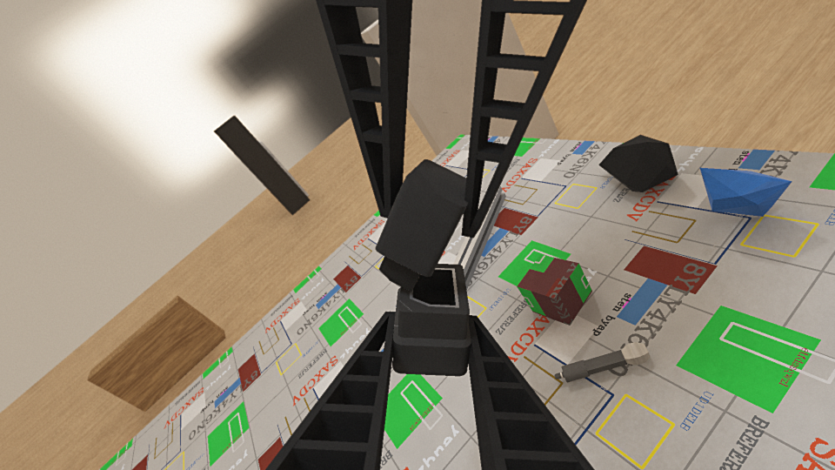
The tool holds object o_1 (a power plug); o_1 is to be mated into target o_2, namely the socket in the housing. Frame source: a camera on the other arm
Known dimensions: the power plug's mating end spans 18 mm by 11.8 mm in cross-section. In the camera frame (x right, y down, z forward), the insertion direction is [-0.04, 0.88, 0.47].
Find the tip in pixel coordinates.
(401, 269)
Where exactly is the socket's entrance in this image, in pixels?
(433, 285)
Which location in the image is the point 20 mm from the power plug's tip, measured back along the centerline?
(427, 216)
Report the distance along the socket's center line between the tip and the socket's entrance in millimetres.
3.5 mm
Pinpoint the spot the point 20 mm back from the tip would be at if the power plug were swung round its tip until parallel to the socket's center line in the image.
(403, 210)
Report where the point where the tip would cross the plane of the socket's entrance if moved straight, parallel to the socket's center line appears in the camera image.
(401, 278)
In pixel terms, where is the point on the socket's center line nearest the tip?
(434, 276)
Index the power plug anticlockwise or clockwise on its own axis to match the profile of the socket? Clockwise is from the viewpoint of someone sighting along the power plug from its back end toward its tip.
Anticlockwise
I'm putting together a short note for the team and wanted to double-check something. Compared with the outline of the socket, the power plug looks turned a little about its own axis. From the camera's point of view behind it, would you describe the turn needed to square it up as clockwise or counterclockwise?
Counterclockwise
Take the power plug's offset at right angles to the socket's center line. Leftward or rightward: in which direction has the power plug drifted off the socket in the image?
Leftward
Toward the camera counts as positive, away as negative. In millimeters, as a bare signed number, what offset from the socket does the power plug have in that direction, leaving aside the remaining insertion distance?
-3.0
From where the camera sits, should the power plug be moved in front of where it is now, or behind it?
in front
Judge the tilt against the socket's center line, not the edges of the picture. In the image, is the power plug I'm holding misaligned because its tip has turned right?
No
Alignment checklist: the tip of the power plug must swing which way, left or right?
right
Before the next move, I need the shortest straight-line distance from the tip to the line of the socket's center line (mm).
10.5 mm
